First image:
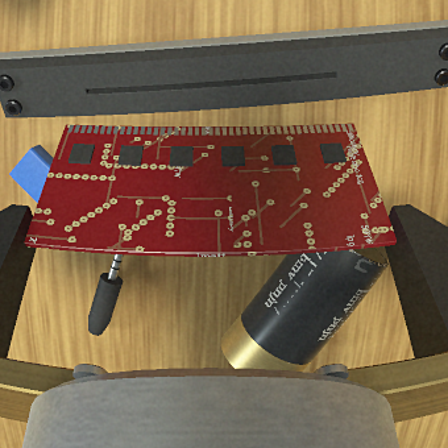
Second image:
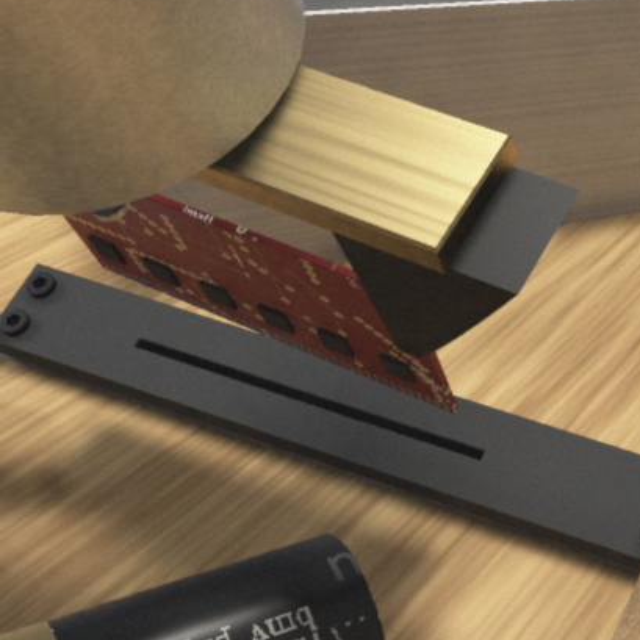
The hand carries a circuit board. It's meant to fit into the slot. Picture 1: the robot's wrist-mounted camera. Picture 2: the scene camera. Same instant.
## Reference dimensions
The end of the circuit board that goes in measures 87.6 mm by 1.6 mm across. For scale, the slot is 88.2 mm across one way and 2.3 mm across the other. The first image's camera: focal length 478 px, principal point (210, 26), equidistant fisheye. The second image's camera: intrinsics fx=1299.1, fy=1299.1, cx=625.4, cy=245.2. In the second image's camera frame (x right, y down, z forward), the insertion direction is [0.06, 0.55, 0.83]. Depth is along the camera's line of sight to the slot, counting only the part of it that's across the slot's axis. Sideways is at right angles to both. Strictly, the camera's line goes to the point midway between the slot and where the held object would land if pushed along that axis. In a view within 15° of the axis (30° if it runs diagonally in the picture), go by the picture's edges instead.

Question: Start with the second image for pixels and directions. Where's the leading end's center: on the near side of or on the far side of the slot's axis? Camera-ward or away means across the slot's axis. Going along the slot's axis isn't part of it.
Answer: far side
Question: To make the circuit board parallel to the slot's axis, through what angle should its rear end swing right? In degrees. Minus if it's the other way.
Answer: 1
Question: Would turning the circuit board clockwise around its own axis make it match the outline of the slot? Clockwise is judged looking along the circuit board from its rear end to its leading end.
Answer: no
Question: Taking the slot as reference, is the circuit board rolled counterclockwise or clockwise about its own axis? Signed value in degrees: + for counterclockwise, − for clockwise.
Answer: -5
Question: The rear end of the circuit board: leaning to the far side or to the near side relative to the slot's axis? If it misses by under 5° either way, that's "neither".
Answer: neither
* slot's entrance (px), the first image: (210, 85)
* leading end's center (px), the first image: (209, 128)
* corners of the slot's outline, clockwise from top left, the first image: (89, 89), (332, 72), (332, 78), (90, 94)
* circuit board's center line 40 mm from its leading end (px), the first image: (210, 235)
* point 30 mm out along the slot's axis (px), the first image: (210, 141)
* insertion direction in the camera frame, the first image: [0.00, -0.44, 0.90]
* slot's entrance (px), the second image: (303, 396)
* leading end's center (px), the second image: (273, 335)
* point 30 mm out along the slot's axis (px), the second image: (264, 330)
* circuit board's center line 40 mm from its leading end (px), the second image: (209, 231)
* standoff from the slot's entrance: 0.026 m
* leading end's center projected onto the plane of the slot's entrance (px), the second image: (306, 391)
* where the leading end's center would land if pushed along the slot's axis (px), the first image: (209, 81)
